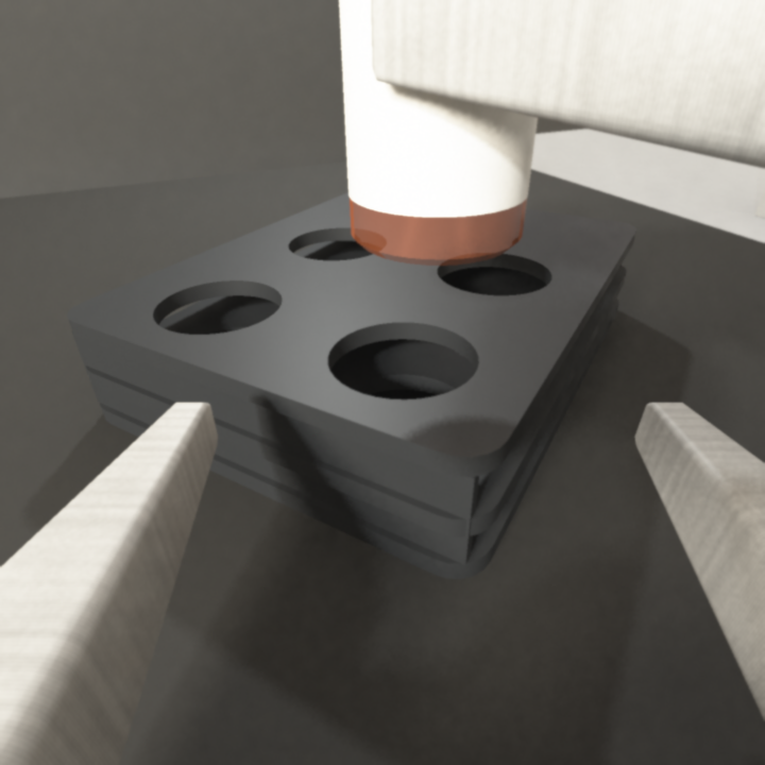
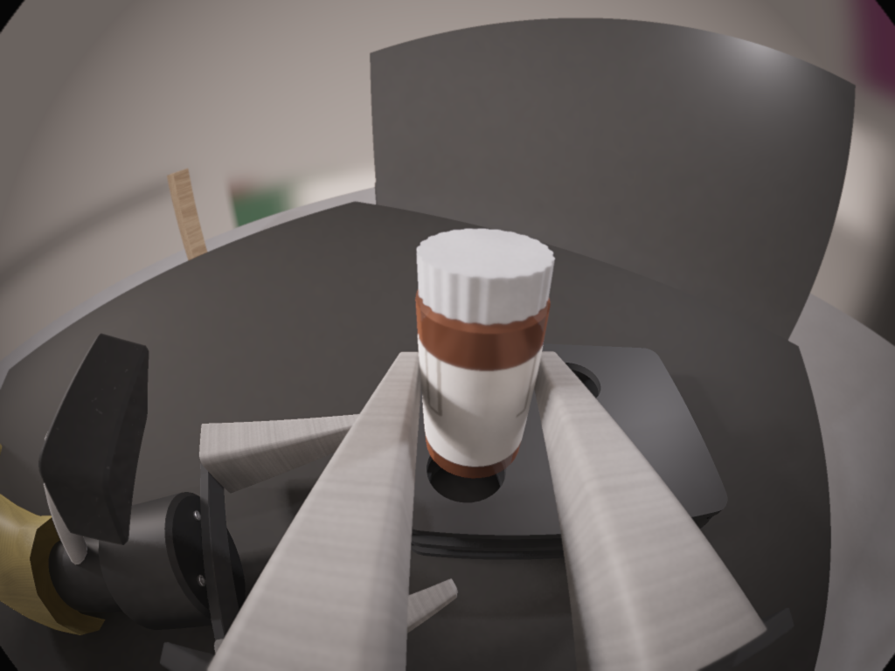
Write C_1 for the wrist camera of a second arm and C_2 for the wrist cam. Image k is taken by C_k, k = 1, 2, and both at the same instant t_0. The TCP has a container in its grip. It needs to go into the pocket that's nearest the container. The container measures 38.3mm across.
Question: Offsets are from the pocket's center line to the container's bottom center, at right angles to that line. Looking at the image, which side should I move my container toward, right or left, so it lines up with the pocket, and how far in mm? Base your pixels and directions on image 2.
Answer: Left, 2 mm

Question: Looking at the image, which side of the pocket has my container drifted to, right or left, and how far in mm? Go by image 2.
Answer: Right, 2 mm

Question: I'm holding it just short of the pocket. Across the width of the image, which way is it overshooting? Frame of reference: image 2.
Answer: To the right.

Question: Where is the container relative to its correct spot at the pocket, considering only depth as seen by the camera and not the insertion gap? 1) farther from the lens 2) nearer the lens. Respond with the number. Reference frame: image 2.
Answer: 2

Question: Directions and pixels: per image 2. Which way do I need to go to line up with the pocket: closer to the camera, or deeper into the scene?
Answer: Deeper into the scene.
